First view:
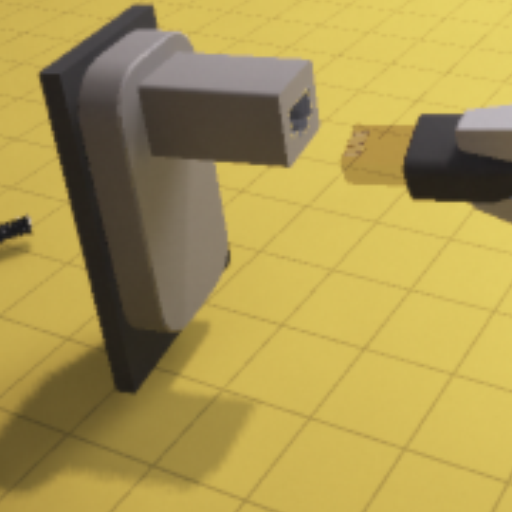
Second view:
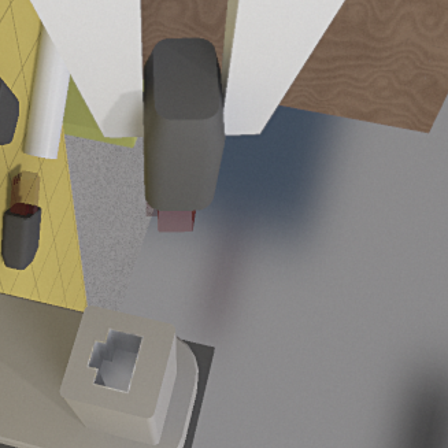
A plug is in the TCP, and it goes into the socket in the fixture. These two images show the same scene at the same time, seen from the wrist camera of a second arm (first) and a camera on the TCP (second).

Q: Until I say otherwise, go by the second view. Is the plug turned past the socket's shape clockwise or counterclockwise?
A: counterclockwise

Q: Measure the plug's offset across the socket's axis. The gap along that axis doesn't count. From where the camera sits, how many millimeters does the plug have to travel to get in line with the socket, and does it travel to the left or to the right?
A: 15.5 mm, to the left

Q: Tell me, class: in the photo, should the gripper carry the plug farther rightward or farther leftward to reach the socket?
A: It should carry it farther leftward.

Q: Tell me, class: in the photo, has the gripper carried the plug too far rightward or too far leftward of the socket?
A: It has carried it too far rightward.

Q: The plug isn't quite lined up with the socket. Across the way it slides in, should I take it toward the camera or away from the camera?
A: toward

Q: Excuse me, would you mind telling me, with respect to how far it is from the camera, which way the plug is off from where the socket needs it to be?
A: Too far from the camera

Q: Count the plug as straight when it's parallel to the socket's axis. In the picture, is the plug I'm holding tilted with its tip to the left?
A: Yes

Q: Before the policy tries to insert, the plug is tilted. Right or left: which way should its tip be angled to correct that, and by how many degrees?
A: Right, 2.8 degrees

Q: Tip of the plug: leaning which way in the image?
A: Left
